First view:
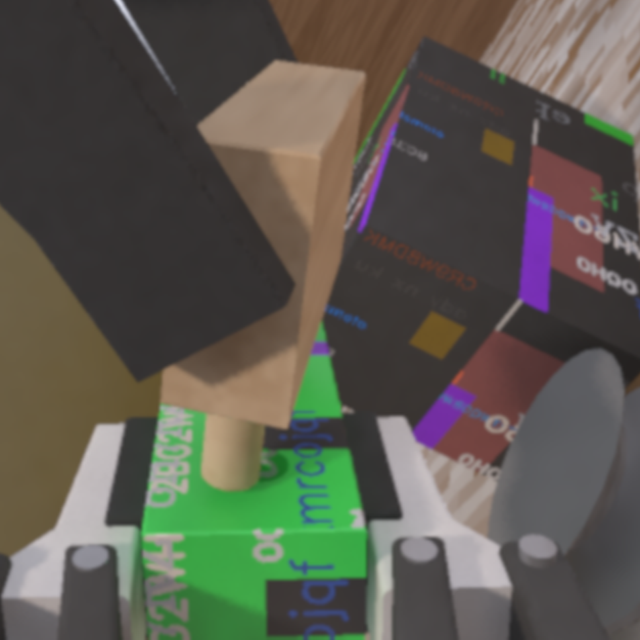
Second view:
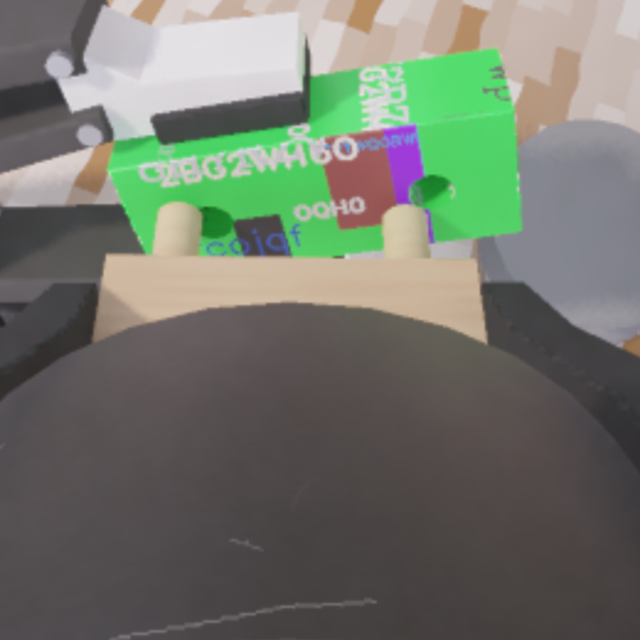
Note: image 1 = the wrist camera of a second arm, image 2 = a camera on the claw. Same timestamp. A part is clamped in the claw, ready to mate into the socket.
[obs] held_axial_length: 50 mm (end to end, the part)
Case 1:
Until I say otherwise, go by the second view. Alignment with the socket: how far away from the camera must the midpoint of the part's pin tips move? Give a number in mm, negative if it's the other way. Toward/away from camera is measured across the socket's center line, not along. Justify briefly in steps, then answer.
The second view: leading end at (292,215), socket at (319,208)
The first view: leading end at (257,405), socket at (257,395)
Let g be the gap along the axis, d the offset away from the second view's camera, and s the offset to the right in the second view
s ≈ -4.8 mm
In the second view it looks 1.3 mm out along the axis: 0.69 g + 0.72 d + 0.02 s = 1.3
In the first view it looks -1.6 mm out along the axis: 0.87 g - 0.1 d + 0.47 s = -1.6
Solving: g = 0.9 mm, d = 1.1 mm
Answer: -1.1
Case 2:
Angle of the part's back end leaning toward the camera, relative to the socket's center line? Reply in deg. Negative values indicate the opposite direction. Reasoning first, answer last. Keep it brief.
If it were straight, the part would be seen about 44° from end-on
It's seen about 51° from end-on
Its back end leans 51 - 44 = 7° away from the camera, so its leading end points toward the camera
Answer: -7
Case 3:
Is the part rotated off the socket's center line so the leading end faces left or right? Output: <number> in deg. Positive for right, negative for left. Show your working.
Leading end at (292,215)
10 mm back along its center line: (291,260)
If it were straight, that would be at (290,256)
The difference has a component of 0.8 px right
At about 5.84 px/mm, that's 0.8 / 5.84 = 0.1 mm
Its back end leans asin(0.1 / 10) = 1° that way, so its leading end points left
Answer: -1
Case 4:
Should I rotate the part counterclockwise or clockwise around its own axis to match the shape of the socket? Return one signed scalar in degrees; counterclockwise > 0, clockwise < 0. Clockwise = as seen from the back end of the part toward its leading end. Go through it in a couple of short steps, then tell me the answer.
Across its leading end, its midline runs from (159,213) to (425,216)
Matched to the socket, that would run from (165,231) to (425,198)
So it's rolled about 12° clockwise
Answer: 12
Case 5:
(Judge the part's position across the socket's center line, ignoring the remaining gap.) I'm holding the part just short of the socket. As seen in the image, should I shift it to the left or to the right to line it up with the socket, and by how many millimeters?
To the right, 4.8 mm
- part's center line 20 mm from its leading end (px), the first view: (270,289)
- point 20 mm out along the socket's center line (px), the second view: (318,292)
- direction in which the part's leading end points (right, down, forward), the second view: [0.03, -0.76, 0.65]
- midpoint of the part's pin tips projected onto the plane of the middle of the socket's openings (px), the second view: (292,211)
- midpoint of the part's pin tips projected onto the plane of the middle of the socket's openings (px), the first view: (257,410)
